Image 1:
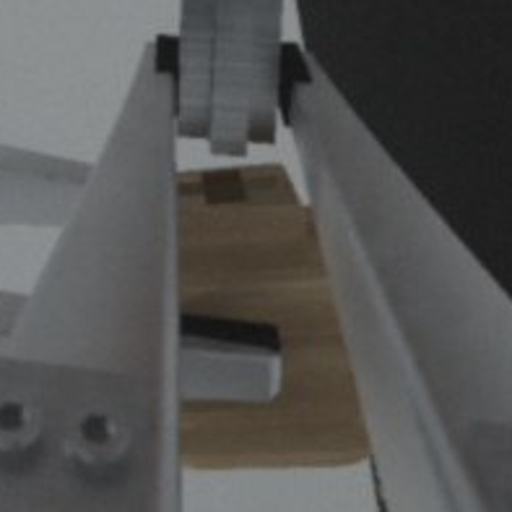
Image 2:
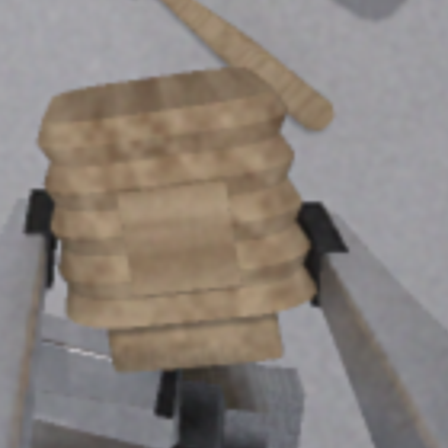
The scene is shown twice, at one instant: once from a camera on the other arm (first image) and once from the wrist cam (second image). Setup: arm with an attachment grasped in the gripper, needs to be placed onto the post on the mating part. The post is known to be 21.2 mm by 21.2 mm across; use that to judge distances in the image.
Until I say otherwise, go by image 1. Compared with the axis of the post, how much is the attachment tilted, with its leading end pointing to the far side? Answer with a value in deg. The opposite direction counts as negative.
12

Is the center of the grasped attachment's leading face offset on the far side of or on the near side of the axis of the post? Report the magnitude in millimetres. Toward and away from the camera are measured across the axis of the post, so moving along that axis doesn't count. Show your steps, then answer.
Image 1: leading end at (223, 186), post at (224, 132)
Image 2: leading end at (191, 334), post at (240, 374)
Let g be the gap along the axis, d the offset away from image 1's camera, and s the offset to the right in image 1
s ≈ 0.4 mm
In image 1 it looks 10.8 mm out along the axis: 0.9 g - 0.43 d = 10.8
In image 2 it looks -9.1 mm across the axis (right is positive): 0.96 d - 0.29 s = -9.1
Solving: g = 7.5 mm, d = -9.4 mm
So: 9.4 mm to the near side

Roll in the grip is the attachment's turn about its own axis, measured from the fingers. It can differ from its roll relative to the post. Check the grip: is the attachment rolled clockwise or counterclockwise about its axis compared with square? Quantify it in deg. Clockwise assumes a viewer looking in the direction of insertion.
1° clockwise

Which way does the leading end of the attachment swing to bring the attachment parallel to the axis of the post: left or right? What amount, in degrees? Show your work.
Leading end at (223, 186)
30 mm back along its center line: (246, 332)
If it were straight, that would be at (218, 313)
The difference has a component of 28.6 px right
At about 4.84 px/mm, that's 28.6 / 4.84 = 5.9 mm
Its back end leans asin(5.9 / 30) = 11° that way, so its leading end points left
So: 11° right
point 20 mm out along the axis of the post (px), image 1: (220, 215)
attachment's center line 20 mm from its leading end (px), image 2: (173, 227)
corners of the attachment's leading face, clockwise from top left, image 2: (112, 313), (258, 298), (286, 359), (113, 374)
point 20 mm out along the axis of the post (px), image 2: (250, 276)
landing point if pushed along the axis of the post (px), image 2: (187, 370)
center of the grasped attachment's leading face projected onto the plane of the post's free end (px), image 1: (225, 153)
